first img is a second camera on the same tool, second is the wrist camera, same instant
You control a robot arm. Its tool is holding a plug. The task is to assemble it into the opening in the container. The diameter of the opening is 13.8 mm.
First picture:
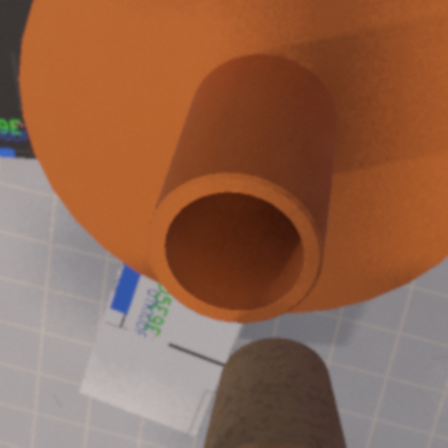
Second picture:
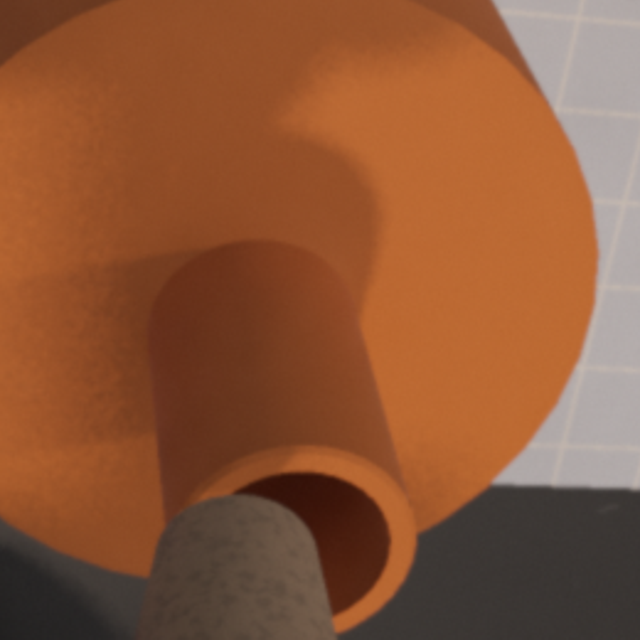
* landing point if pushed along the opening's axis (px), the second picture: (222, 465)

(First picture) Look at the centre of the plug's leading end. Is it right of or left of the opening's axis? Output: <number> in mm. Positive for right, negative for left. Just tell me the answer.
6.1

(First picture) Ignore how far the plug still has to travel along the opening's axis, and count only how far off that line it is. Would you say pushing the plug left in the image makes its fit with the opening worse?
No
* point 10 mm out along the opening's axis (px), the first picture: (220, 314)
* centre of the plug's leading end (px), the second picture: (235, 560)

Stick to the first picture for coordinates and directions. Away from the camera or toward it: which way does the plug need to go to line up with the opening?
toward

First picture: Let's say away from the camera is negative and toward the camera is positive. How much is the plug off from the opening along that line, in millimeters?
-6.8 mm
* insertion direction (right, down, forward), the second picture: [-0.10, -0.42, 0.90]

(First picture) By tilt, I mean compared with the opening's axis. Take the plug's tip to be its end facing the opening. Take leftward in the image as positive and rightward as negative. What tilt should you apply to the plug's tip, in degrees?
-6°
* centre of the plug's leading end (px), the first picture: (275, 382)
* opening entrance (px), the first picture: (234, 252)
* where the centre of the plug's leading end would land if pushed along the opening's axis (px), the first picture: (284, 320)
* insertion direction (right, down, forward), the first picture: [0.10, -0.41, 0.91]
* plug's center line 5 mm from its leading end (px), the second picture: (235, 615)
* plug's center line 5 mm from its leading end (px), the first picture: (275, 419)
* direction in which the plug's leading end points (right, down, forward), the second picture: [0.00, -0.42, 0.91]
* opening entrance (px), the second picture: (293, 551)
